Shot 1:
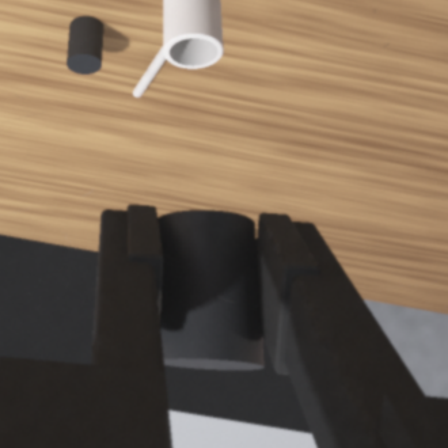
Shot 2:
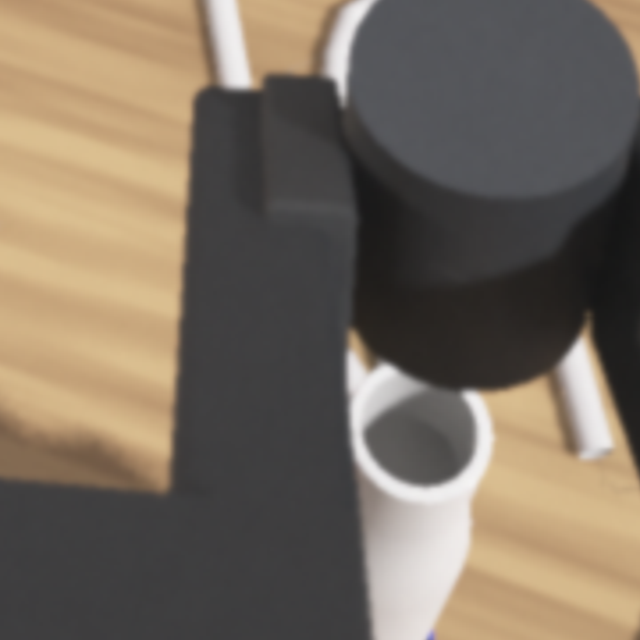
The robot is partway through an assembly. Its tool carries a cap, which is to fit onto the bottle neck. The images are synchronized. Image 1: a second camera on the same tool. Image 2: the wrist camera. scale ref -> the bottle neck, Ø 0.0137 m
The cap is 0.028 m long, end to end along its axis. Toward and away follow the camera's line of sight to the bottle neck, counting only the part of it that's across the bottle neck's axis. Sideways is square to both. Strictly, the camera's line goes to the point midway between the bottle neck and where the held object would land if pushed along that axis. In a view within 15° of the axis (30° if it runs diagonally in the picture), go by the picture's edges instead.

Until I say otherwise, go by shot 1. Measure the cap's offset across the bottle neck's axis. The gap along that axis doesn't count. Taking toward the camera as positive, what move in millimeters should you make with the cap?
-1 mm
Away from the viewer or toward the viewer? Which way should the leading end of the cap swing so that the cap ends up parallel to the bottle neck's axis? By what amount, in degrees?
10 degrees away
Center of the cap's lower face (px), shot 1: [203, 222]
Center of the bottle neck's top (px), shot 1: [193, 52]
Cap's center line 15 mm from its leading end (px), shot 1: [206, 297]
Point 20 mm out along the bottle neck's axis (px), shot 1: [195, 125]
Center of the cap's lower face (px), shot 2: [459, 278]
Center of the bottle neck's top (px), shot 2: [419, 428]
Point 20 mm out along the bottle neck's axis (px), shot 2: [441, 363]
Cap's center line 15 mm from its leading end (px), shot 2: [476, 173]
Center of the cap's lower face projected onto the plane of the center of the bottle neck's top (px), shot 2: [407, 435]
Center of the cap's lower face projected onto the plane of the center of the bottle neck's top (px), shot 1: [198, 50]
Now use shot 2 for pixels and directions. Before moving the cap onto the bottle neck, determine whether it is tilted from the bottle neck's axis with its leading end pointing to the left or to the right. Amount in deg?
5 degrees right
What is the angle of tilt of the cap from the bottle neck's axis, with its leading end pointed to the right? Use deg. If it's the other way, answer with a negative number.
+5
